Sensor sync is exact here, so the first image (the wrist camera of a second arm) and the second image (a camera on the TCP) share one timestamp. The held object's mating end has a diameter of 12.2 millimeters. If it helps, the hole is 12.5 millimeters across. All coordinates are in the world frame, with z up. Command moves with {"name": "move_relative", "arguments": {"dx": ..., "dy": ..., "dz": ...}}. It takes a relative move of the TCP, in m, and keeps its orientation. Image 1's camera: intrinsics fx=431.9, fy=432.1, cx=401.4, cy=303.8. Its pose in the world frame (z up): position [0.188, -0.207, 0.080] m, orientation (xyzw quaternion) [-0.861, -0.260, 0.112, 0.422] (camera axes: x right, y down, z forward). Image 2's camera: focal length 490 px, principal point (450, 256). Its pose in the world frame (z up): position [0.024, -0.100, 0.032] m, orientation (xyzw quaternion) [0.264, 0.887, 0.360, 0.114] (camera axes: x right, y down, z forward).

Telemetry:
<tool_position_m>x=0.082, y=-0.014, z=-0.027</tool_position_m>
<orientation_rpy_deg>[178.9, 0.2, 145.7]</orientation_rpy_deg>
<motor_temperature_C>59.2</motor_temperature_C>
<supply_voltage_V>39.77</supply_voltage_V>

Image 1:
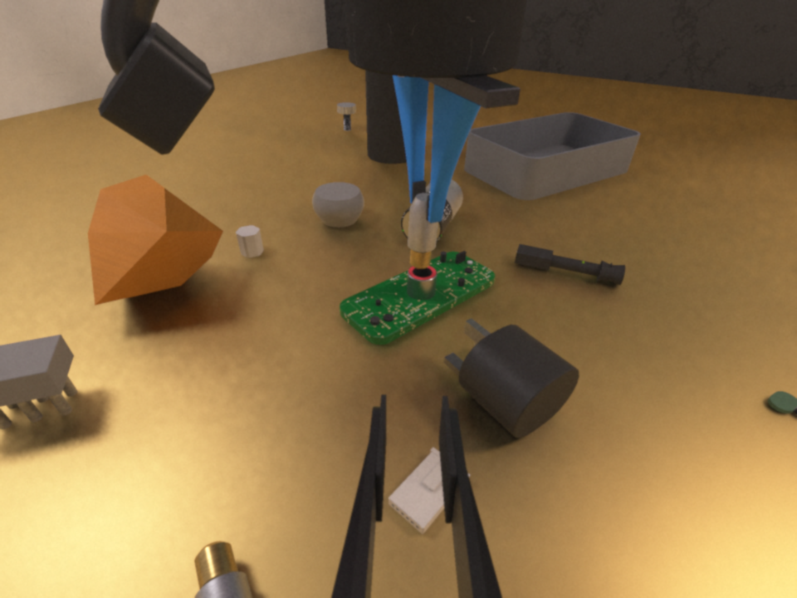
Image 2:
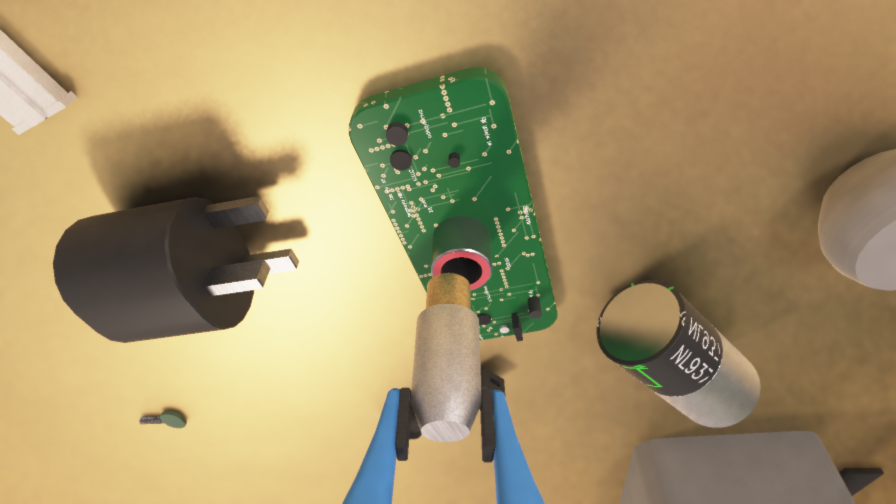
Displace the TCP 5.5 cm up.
{"name": "move_relative", "arguments": {"dx": 0.000, "dy": 0.000, "dz": 0.055}}
